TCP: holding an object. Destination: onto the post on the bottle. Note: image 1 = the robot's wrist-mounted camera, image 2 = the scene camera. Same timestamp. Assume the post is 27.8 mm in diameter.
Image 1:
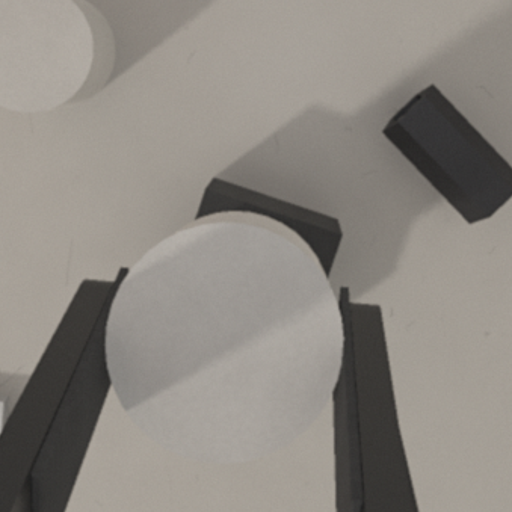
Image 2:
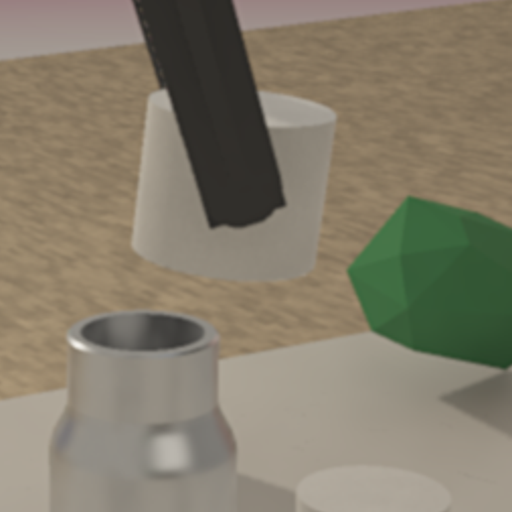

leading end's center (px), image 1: (234, 307)
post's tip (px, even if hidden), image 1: (235, 362)
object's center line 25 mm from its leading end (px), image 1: (225, 338)
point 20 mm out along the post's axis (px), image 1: (227, 404)
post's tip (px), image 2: (142, 331)
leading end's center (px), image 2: (222, 255)
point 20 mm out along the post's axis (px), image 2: (142, 226)
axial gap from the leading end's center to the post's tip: 14.2 mm
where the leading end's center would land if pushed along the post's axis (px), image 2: (221, 329)
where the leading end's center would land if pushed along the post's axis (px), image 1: (239, 286)
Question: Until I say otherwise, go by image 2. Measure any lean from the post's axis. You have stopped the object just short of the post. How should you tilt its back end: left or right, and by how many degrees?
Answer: Left, 6°
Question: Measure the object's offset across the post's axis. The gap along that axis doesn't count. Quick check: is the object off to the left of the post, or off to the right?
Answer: It's off to the right.
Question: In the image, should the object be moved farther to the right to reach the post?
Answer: No
